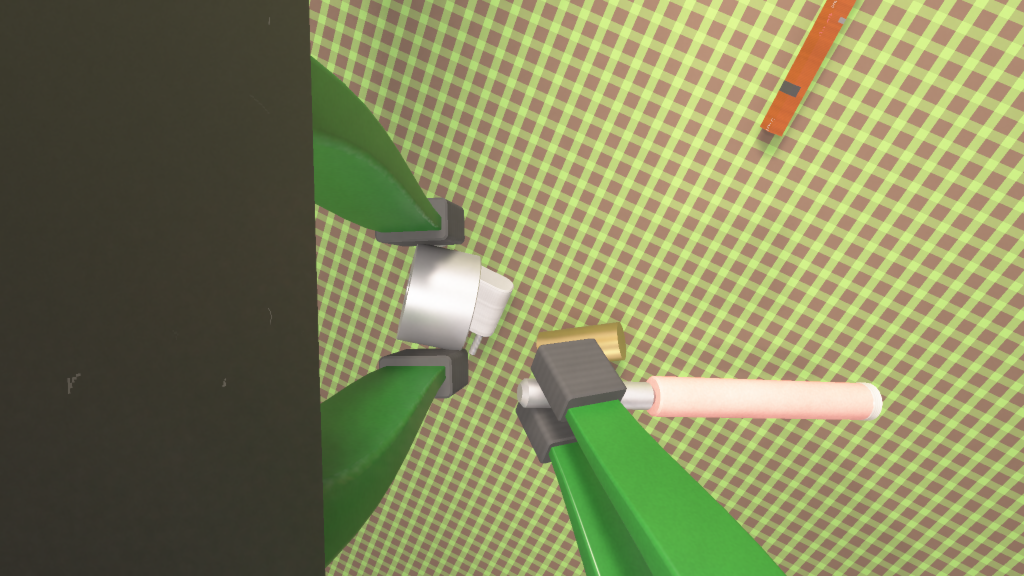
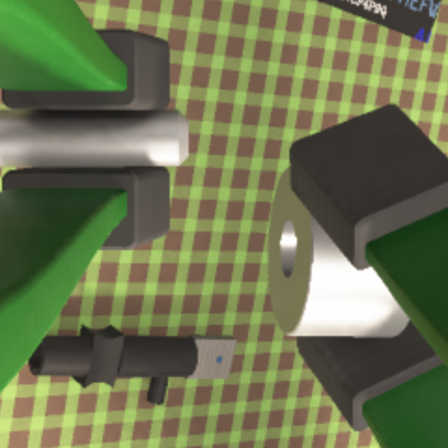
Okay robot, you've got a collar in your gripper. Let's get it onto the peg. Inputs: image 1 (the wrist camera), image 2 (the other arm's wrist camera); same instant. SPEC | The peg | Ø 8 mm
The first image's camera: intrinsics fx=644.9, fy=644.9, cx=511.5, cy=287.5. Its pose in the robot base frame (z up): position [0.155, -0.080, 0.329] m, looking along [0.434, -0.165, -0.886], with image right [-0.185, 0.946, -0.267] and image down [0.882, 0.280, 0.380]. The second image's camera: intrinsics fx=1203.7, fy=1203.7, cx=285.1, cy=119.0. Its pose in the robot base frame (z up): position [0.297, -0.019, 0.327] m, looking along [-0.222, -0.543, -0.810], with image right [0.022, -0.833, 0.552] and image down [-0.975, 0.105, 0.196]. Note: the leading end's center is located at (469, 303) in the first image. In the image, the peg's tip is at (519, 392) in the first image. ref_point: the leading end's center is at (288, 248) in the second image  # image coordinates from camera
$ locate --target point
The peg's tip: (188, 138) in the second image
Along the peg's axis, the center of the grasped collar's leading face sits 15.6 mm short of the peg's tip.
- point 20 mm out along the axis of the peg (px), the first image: (447, 391)
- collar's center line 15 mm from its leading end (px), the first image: (414, 292)
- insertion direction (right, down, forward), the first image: [0.96, 0.07, 0.27]
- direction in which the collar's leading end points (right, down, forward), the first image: [0.96, 0.21, 0.18]
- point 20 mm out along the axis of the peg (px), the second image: (330, 137)
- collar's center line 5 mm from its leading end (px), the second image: (319, 249)
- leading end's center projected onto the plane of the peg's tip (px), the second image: (186, 250)
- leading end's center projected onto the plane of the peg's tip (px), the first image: (524, 307)
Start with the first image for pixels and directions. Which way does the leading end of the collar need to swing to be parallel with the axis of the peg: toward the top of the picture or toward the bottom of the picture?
up
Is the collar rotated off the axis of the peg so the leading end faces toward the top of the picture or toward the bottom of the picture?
down
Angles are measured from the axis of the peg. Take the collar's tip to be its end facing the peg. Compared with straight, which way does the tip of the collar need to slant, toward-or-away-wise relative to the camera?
Away from the camera
